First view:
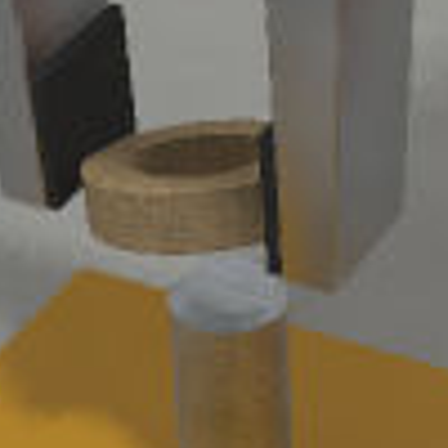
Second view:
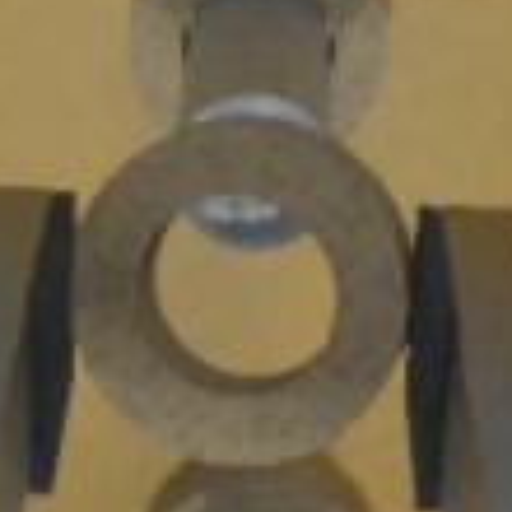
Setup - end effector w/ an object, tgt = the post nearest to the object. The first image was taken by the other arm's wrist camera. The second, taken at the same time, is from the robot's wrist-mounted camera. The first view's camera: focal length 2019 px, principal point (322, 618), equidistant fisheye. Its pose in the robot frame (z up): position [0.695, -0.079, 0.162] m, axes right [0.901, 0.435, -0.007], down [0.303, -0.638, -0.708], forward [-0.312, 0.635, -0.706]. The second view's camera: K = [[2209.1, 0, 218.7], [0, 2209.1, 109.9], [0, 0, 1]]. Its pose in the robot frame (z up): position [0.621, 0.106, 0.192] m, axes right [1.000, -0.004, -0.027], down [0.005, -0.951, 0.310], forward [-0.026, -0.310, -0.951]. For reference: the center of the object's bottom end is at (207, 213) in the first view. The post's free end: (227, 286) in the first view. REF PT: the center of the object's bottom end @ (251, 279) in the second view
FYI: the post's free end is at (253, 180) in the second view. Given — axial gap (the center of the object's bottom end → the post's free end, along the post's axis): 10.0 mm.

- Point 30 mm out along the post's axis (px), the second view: (247, 367)
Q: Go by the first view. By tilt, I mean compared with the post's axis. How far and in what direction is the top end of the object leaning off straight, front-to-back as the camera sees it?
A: 15° away from the camera
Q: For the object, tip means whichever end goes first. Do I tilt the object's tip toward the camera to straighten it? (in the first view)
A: No.
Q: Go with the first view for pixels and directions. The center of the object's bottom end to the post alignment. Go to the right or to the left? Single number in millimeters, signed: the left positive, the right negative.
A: -2
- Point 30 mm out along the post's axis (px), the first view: (215, 1)
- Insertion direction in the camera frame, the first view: [0.01, 0.71, 0.71]
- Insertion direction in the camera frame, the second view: [0.03, -0.31, 0.95]
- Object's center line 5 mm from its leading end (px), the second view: (235, 295)
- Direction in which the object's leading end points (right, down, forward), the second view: [0.20, -0.12, 0.97]
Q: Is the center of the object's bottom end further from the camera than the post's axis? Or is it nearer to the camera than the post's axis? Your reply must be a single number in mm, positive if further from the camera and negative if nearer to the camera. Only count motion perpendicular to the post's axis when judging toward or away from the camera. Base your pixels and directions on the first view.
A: -3
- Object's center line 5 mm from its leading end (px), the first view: (200, 160)
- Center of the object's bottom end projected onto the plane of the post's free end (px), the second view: (253, 223)
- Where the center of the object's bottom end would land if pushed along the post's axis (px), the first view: (211, 303)
